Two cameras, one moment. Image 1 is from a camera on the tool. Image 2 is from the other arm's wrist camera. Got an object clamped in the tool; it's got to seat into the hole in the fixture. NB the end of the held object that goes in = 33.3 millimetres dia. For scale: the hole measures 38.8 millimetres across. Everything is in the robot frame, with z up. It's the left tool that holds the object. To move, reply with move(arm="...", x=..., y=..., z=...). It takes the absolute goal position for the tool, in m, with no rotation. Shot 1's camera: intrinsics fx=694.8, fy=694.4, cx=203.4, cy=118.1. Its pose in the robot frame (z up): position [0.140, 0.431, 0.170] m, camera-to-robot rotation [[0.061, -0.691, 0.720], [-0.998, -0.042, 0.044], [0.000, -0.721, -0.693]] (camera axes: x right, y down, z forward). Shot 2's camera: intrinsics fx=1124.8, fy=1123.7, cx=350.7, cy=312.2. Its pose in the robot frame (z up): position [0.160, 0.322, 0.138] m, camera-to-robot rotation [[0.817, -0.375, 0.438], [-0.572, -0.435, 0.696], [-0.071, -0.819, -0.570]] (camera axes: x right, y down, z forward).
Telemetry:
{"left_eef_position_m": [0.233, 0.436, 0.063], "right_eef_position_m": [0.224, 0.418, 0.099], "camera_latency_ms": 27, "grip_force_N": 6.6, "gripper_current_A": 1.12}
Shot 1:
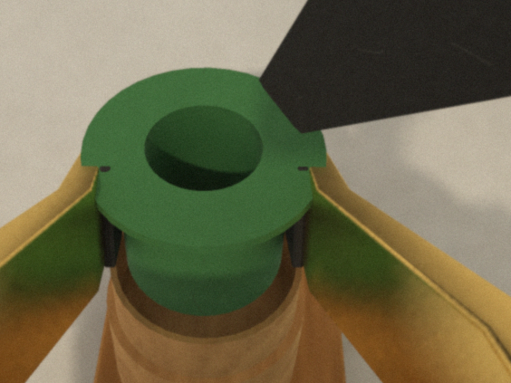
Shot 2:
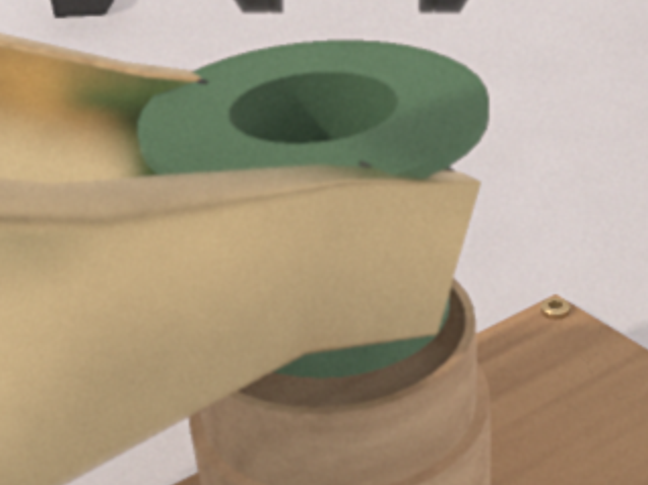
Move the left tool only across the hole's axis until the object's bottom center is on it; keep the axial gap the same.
move(arm="left", x=0.232, y=0.436, z=0.063)
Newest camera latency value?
27 ms
